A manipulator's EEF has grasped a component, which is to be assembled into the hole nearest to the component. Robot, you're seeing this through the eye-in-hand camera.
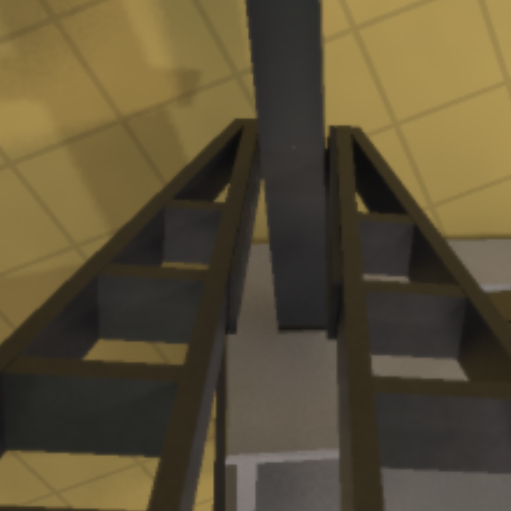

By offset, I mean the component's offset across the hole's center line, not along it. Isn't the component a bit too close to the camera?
Yes
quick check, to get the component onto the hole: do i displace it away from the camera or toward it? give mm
away from the camera, 1.2 mm
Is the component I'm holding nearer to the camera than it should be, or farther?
It's nearer than it should be.
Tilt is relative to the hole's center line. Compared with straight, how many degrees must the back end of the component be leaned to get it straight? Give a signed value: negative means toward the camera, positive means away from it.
+10.3°
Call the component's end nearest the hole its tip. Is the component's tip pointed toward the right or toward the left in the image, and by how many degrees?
Toward the right, 4.4°
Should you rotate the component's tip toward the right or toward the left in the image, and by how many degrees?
Toward the left, 4.4°
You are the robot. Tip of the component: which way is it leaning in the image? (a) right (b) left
a
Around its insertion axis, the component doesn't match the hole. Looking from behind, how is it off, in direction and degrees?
Clockwise by 6.2°
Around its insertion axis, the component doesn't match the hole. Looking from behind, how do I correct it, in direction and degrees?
Counter-clockwise by 6.2°
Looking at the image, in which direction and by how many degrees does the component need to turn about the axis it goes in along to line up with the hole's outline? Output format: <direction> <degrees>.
counterclockwise 6.2
